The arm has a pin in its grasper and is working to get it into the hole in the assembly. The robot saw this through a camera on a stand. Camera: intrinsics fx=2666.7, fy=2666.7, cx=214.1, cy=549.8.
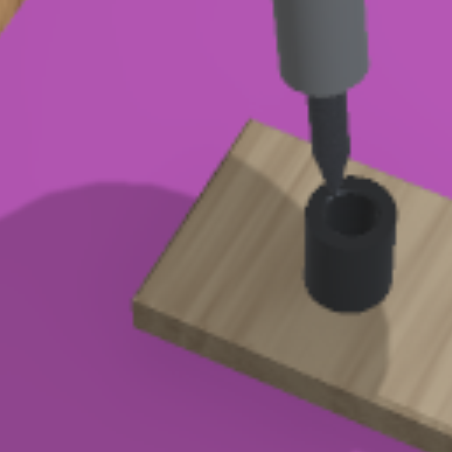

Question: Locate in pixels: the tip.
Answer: (334, 195)
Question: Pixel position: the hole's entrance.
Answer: (351, 212)
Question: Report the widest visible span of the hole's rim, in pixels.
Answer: 53
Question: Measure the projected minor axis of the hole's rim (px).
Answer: 43
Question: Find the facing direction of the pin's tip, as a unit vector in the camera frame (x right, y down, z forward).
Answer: [0.10, 0.66, 0.75]
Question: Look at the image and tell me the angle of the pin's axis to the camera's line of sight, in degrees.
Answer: 49
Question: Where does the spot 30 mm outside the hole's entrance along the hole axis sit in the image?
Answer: (358, 71)
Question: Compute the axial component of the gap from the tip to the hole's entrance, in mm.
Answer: 0.2
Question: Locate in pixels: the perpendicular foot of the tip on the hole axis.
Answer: (351, 211)
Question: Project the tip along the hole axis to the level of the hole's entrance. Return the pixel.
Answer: (334, 196)
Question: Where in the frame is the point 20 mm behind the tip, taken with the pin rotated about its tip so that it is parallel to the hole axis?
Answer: (338, 102)
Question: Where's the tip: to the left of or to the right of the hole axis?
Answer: left
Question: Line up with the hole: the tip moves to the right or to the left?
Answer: right
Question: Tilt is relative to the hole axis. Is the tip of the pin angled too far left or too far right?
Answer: Too far right
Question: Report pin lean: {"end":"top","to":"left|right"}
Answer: {"end":"top","to":"left"}
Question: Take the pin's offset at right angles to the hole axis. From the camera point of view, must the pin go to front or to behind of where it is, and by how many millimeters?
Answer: To front, 2.6 mm
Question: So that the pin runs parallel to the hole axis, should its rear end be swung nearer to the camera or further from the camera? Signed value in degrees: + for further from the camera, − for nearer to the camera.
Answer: -12
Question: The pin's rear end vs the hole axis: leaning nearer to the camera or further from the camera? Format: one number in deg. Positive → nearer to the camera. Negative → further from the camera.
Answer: -12
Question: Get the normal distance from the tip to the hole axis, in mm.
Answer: 3.5
